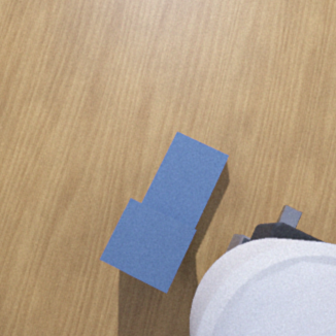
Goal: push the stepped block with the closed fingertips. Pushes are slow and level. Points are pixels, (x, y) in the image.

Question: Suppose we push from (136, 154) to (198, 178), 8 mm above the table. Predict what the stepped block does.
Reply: It slides, and turns clockwise by about 40° (seen from above).
